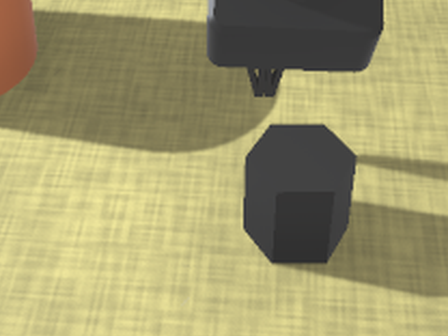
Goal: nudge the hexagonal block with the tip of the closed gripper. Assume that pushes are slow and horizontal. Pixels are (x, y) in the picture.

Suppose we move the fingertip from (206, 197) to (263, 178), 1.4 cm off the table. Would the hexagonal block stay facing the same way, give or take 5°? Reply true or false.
false
